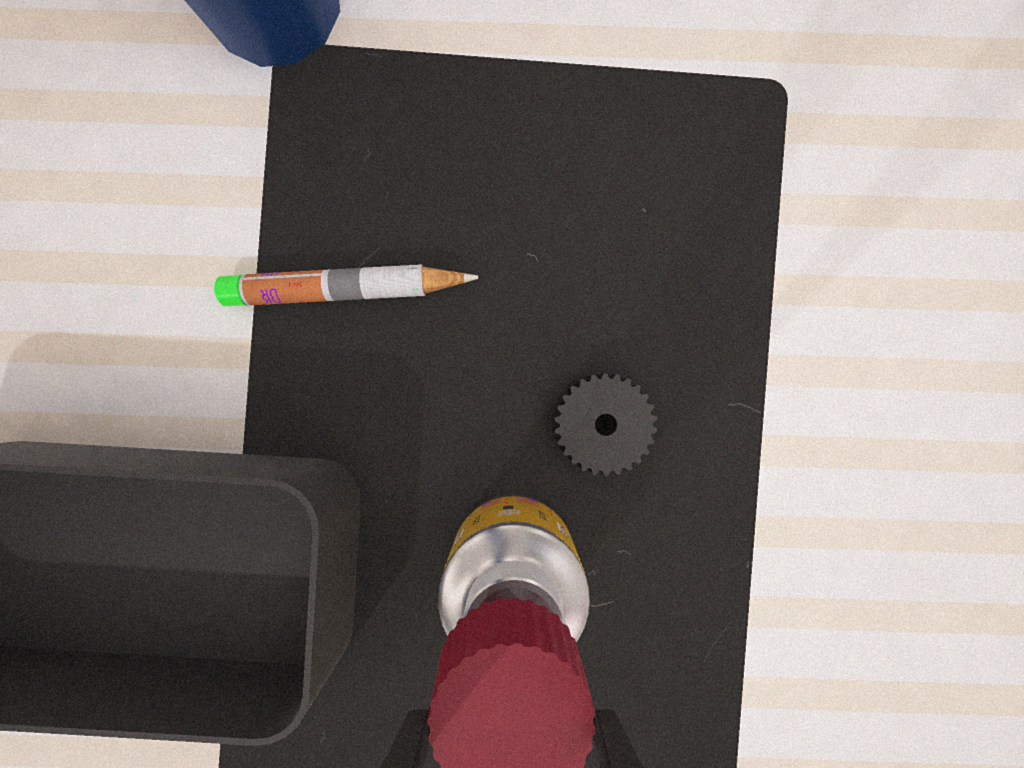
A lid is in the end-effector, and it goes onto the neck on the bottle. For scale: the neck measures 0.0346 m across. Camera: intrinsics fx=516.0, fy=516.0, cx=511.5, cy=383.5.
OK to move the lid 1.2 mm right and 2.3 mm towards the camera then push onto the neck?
No. Swing the lid's tail end 2° towards the camera, pivoting on its leading end. Then make that move, and slide it straight on.
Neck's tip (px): [514, 630]
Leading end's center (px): [510, 666]
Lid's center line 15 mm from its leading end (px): [511, 699]
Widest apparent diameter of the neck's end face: 100 px
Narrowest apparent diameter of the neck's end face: 100 px
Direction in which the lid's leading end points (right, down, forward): [-0.02, -0.04, 1.00]
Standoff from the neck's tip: 17.8 mm
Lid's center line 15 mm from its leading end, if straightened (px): [510, 697]
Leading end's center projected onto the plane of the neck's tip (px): [510, 637]
